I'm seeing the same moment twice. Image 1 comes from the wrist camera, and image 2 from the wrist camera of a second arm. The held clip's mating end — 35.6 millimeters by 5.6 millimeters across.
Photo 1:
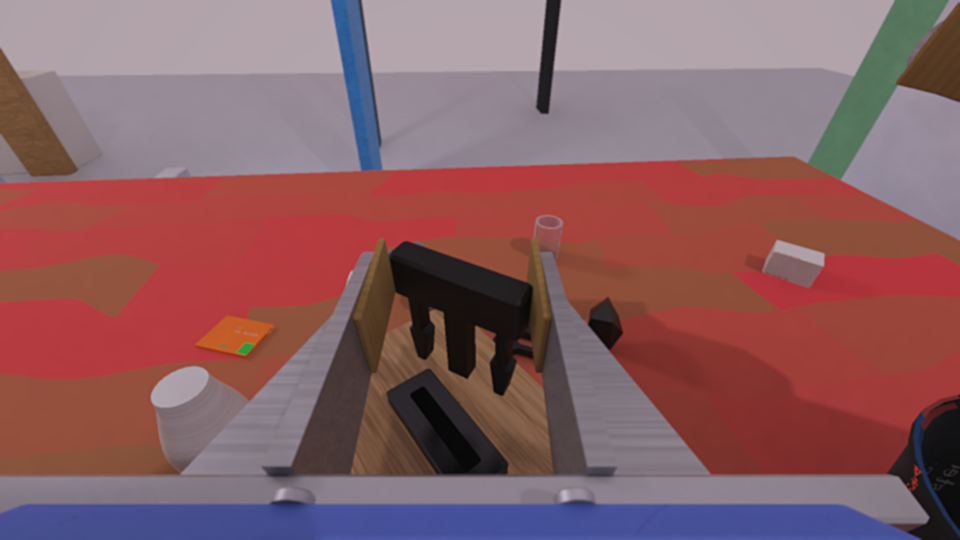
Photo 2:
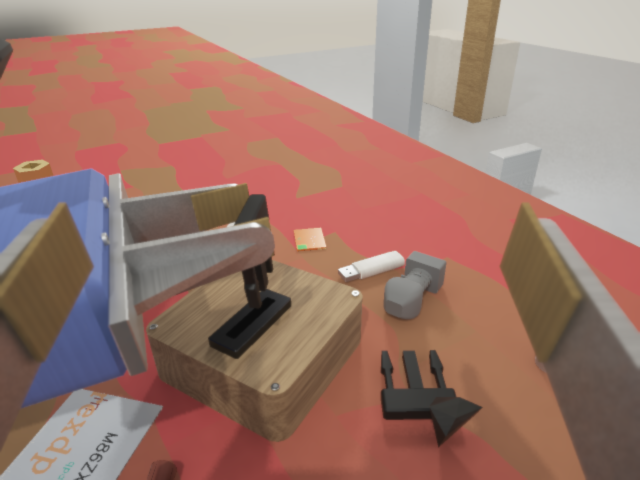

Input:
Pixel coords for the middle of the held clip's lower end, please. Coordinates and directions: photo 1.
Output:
(462, 369)
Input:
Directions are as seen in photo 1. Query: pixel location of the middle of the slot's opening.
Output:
(442, 425)
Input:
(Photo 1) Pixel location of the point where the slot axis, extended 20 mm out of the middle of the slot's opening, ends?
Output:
(440, 390)
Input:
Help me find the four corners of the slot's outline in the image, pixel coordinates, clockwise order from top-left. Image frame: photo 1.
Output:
(408, 394), (423, 385), (482, 460), (466, 473)
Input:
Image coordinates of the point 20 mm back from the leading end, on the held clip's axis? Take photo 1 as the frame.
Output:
(460, 328)
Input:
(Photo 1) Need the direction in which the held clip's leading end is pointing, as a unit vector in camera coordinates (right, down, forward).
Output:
[0.00, 0.76, 0.66]
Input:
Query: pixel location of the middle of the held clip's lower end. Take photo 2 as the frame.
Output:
(261, 287)
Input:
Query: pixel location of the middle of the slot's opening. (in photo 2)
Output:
(251, 316)
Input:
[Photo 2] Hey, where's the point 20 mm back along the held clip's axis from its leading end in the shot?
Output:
(255, 254)
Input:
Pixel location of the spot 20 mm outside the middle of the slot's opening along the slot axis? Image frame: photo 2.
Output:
(248, 287)
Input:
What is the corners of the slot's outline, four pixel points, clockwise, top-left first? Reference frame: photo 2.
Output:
(224, 334), (266, 296), (276, 300), (234, 339)
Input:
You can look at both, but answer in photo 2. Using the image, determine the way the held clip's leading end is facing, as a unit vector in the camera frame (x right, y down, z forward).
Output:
[0.08, 0.84, 0.53]
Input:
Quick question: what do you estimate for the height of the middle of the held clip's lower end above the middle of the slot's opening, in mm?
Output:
23.1
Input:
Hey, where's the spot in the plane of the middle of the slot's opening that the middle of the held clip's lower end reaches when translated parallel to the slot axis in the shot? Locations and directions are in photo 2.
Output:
(265, 322)
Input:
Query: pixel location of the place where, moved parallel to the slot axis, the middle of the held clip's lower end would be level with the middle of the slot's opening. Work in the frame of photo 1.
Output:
(463, 410)
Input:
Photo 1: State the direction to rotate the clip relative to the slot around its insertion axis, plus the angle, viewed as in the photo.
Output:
clockwise, 24°
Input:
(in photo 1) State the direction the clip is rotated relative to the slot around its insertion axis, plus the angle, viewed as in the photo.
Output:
counterclockwise, 24°
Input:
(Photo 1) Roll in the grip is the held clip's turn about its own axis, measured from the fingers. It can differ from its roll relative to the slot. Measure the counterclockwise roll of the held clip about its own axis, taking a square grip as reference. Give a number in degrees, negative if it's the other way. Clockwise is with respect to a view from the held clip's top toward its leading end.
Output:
-28
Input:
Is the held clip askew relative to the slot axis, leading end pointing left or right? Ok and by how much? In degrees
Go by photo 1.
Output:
1° right
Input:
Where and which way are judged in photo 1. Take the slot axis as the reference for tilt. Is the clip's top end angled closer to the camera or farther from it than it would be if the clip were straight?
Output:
It's angled closer to the camera.
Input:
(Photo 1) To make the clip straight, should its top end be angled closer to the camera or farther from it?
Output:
It should be angled farther from the camera.
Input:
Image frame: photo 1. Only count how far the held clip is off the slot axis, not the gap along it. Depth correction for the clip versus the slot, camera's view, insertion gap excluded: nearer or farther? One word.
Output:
nearer
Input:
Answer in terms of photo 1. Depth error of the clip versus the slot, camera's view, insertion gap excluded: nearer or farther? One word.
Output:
farther
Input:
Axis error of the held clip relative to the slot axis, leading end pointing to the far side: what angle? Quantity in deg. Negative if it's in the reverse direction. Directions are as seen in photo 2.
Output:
0
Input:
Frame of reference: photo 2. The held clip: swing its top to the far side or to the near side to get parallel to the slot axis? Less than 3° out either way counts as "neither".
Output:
neither
